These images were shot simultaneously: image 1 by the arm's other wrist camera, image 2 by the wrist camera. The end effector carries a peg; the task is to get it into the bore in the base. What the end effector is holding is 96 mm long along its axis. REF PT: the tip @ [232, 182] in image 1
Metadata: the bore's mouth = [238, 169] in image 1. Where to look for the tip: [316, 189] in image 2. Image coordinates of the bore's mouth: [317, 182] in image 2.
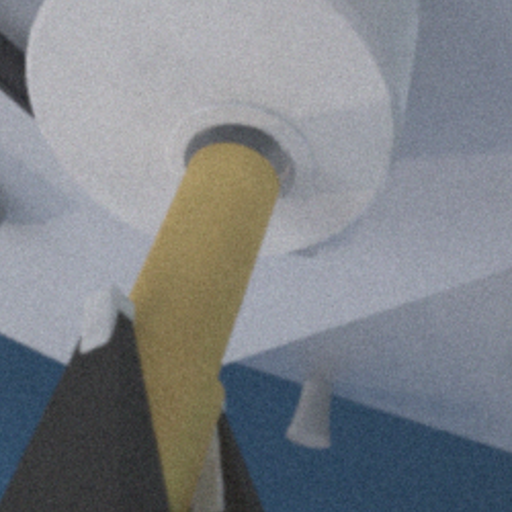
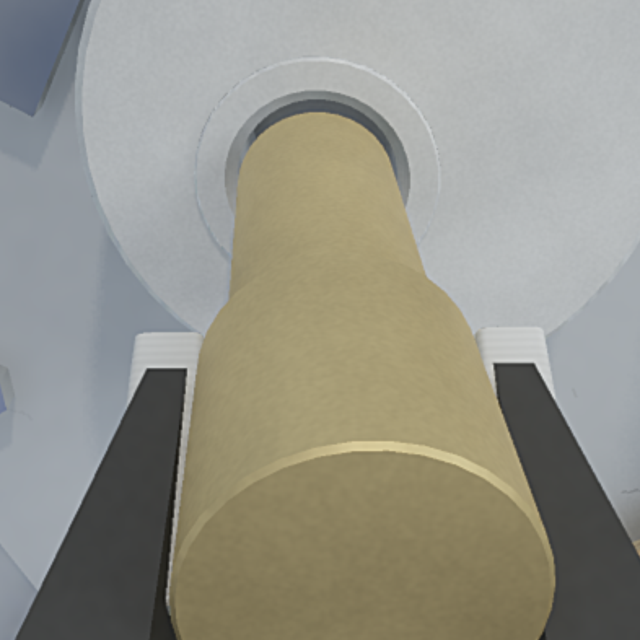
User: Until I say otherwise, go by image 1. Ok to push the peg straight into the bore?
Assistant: Not yet. Swing the peg's rear end 3° to the right and 3° away from the viewer, pivoting on its tip. Then push it straight in.
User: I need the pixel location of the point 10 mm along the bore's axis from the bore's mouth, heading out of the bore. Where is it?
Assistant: [229, 197]
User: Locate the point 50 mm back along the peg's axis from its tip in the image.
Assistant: [172, 335]
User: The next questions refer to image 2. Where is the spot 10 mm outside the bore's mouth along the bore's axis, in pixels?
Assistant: [315, 204]
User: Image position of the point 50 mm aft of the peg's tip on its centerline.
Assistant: [333, 336]
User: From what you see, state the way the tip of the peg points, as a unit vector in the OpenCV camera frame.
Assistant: [-0.06, -0.48, 0.88]
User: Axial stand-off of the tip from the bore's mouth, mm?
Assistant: 5 mm
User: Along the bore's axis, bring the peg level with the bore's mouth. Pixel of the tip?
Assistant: [317, 179]
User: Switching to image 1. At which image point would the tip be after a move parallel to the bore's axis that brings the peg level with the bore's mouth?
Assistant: [236, 169]
